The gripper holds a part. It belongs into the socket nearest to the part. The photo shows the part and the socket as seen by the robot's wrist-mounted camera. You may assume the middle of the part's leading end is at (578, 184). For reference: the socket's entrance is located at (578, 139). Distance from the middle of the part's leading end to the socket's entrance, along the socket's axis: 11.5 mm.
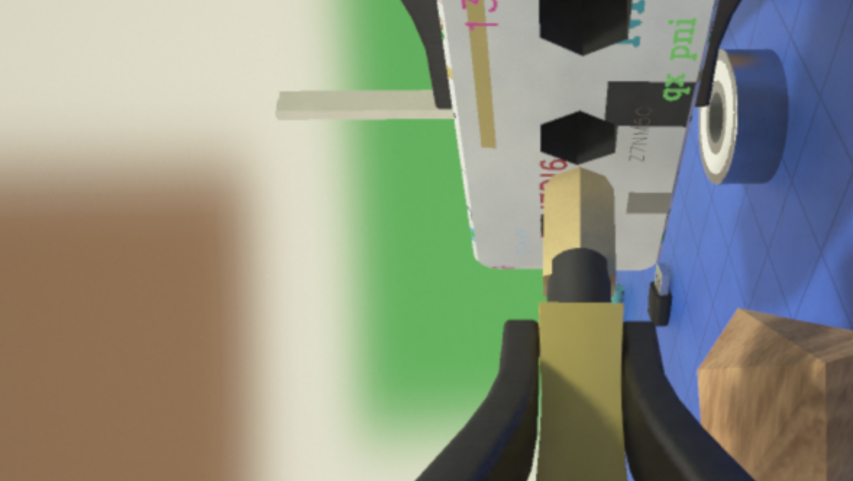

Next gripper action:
It's lined up and straight, so push it straight in.
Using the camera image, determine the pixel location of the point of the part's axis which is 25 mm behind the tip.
(578, 293)
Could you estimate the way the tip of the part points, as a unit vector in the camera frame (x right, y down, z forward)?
[0.01, -0.89, 0.46]
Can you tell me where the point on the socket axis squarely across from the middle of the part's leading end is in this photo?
(578, 184)
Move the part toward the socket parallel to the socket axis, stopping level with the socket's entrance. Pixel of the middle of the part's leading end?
(578, 139)
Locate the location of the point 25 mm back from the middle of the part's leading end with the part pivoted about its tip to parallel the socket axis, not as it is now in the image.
(578, 293)
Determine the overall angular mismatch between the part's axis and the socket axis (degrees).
0.0
